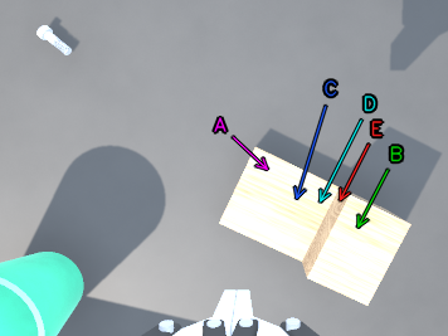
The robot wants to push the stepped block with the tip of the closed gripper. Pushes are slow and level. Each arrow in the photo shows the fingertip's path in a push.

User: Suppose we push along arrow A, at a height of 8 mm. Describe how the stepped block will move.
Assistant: It slides along with almost no turn.
